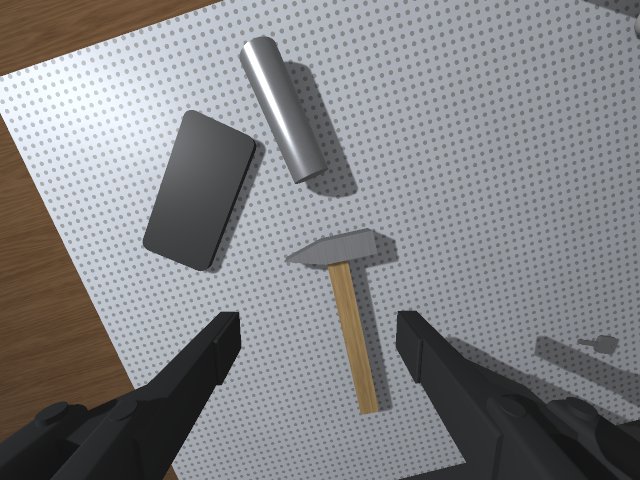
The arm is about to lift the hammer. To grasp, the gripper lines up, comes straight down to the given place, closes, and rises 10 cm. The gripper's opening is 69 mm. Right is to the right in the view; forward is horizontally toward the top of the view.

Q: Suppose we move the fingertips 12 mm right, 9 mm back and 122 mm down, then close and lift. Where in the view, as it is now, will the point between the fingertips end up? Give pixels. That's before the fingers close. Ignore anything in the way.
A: (330, 269)

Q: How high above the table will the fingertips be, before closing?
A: 8 mm

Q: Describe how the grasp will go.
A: It's held firmly, and lifts cleanly.
